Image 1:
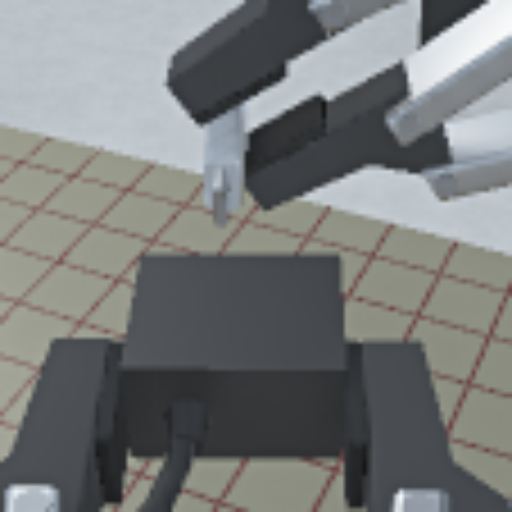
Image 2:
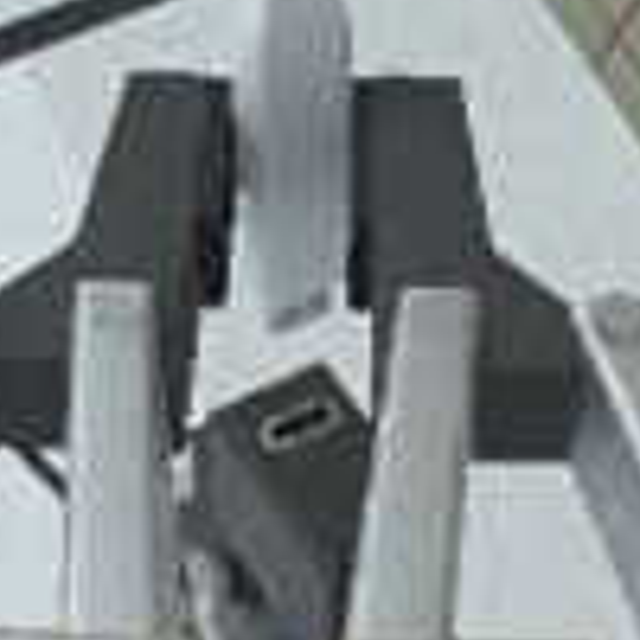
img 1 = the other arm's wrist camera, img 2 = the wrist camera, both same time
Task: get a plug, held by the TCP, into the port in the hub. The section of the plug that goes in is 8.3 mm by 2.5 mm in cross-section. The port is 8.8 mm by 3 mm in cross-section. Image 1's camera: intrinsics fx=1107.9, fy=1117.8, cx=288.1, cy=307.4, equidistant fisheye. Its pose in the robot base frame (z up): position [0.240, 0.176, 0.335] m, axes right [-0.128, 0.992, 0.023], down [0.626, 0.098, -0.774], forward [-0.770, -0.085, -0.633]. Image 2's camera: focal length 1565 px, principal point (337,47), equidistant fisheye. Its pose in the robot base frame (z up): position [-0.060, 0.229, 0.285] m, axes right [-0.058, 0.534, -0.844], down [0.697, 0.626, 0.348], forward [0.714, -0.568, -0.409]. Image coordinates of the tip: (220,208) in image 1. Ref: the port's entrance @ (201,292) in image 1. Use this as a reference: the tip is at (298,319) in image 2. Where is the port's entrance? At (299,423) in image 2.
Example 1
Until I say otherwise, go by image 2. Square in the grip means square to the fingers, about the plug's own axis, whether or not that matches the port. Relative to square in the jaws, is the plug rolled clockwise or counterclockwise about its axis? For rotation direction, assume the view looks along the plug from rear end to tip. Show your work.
Across its tip, its midline runs from (266,333) to (330,305)
Square in the fingers, that would run from (261,318) to (334,320)
So it's rolled about 31° counterclockwise
Answer: Counterclockwise
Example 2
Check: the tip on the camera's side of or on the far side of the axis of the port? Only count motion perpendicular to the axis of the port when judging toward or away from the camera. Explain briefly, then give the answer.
Image 2: tip at (298,319), port at (299,423)
Image 1: tip at (220,208), port at (201,292)
Let g be the gap along the axis, d the offset away from image 2's camera, and s the offset to the right in image 2
s ≈ 0.2 mm
In image 2 it looks 11.7 mm out along the axis: 0.6 g + 0.8 d = 11.7
In image 1 it looks 14.6 mm out along the axis: 0.62 g - 0.47 d - 0.63 s = 14.6
Solving: g = 22.2 mm, d = -2.0 mm
Answer: Camera's side
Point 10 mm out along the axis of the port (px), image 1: (205,254)
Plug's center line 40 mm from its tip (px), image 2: (291,41)
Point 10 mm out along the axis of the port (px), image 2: (298,373)
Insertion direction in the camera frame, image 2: [0.00, 0.77, 0.63]
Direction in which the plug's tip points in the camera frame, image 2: [0.00, 0.77, 0.63]
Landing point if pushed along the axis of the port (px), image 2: (301,437)
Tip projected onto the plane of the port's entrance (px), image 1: (212,288)
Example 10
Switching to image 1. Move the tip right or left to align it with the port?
Left
